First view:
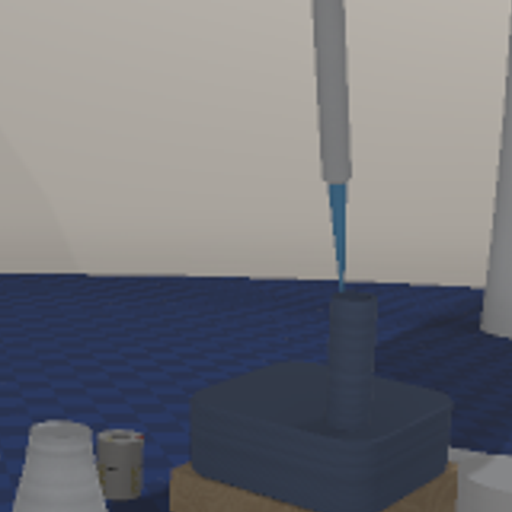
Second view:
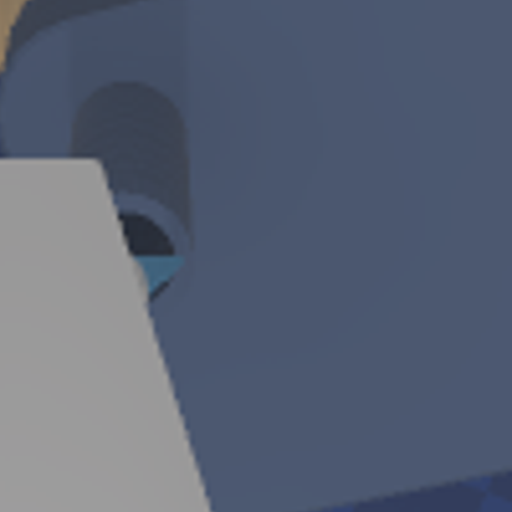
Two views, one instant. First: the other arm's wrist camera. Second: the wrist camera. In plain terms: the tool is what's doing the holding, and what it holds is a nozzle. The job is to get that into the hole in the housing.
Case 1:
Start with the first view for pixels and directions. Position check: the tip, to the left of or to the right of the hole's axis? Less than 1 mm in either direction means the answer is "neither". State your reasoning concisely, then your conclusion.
Tip at (342, 292), hole at (354, 296)
Gap along the axis ≈ 0.3 mm
Pushed straight in, it lands at (342, 293)
Its miss has a component of 12.2 px to the left
Scale that way ≈ 3.76 px/mm
Offset = 12.2 / 3.76 = 3.2 mm
=> Left
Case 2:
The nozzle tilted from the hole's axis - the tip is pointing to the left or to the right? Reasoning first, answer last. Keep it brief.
Tip at (342, 292)
50 mm back along its center line: (334, 120)
If it were straight, that would be at (352, 107)
The difference has a component of 16.4 px to the left
At about 3.99 px/mm, that's 16.4 / 3.99 = 4.1 mm
Its back end leans asin(4.1 / 50) = 5° that way, so its tip points to the right
=> Right
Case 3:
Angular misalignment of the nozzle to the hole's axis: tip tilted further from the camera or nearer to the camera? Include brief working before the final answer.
If it were straight, the nozzle would be seen about 78° from end-on
It's seen about 59° from end-on
Its back end leans 78 - 59 = 19° nearer to the camera, so its tip points further from the camera
=> Further
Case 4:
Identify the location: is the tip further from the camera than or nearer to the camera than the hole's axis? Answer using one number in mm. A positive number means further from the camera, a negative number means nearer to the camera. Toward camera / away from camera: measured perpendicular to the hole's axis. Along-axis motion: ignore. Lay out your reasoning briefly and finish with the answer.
The first view: tip at (342, 292), hole at (354, 296)
The second view: tip at (178, 261), hole at (127, 258)
Let g be the gap along the axis, d the offset away from the first view's camera, and s the offset to the right in the first view
s ≈ -3.2 mm
In the first view it looks 1.0 mm out along the axis: 0.98 g + 0.21 d = 1.0
In the second view it looks 4.8 mm across the axis (right is positive): 0.77 d - 0.64 s = 4.8
Solving: g = 0.3 mm, d = 3.6 mm
=> 3.6
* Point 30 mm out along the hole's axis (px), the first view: (360, 185)
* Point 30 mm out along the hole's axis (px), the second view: (124, 395)
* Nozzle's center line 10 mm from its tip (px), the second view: (158, 268)
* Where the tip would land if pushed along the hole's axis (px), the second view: (178, 260)
